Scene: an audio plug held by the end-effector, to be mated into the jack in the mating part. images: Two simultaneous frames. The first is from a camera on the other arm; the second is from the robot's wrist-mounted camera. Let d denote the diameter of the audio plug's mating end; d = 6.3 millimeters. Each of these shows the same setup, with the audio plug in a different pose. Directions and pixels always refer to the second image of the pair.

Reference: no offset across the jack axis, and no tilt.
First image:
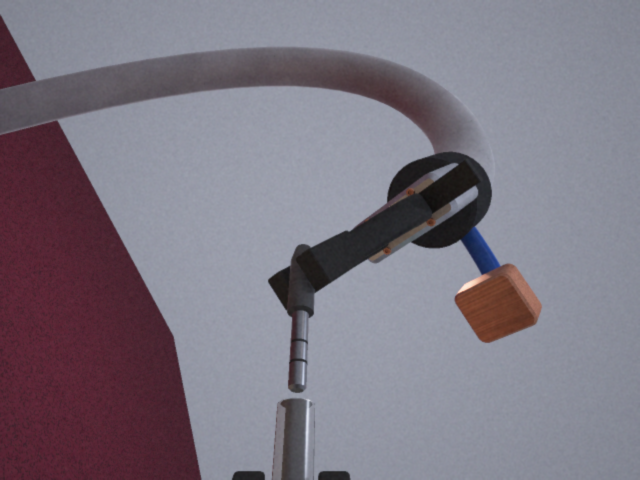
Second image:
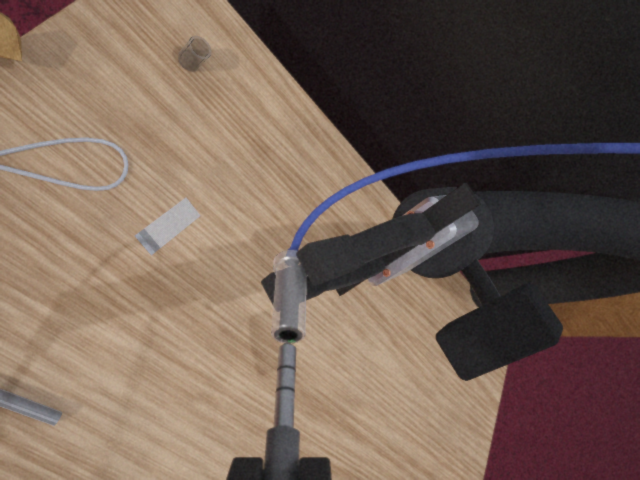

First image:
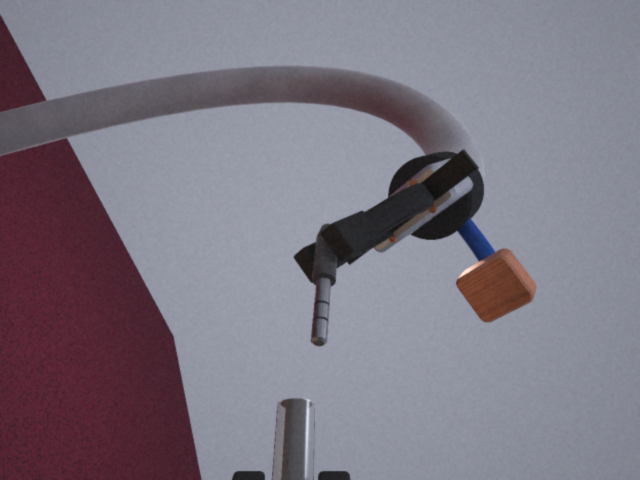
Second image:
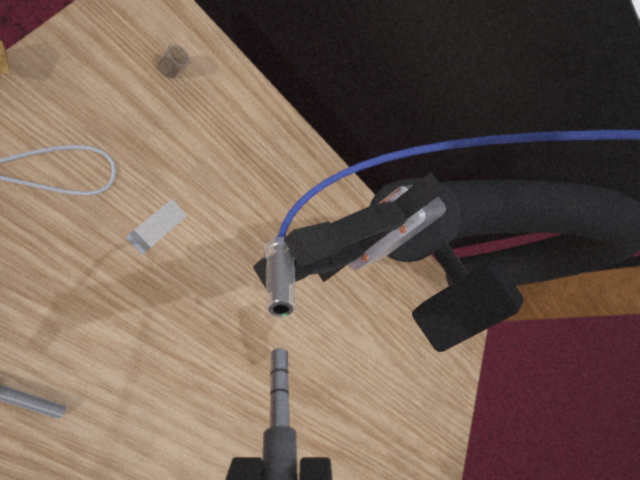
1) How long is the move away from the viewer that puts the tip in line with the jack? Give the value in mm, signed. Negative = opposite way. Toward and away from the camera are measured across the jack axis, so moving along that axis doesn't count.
9.5

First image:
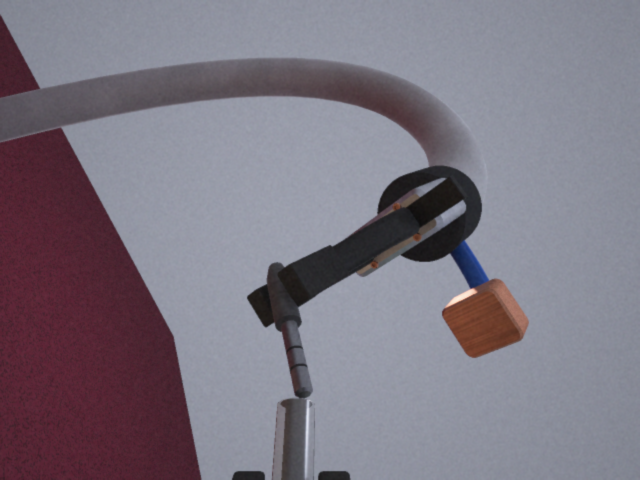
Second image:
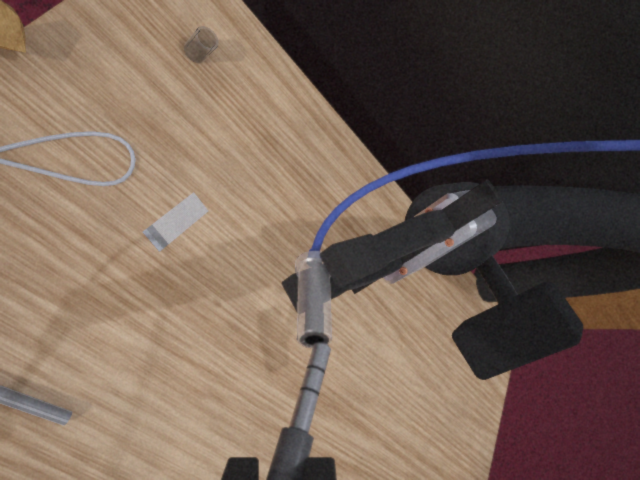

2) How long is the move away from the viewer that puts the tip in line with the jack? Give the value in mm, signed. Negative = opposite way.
0.9

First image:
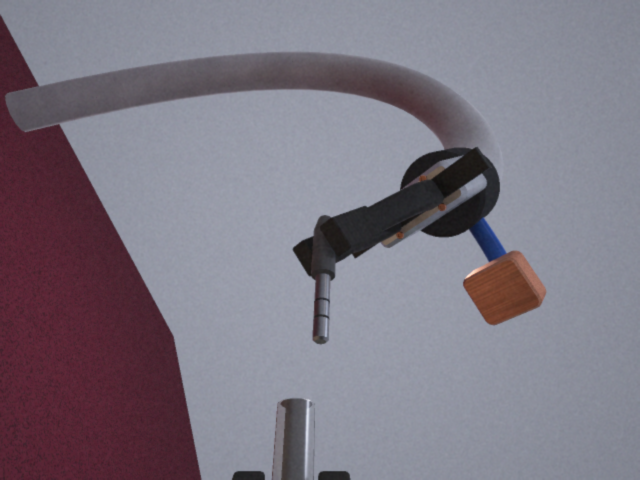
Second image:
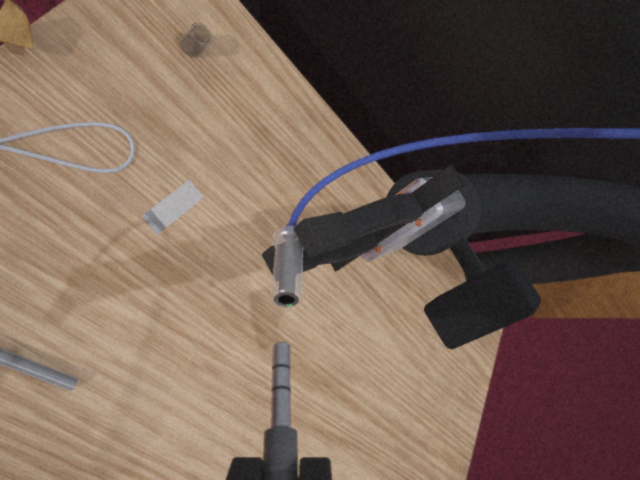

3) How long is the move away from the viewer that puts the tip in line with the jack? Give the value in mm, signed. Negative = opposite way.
10.1
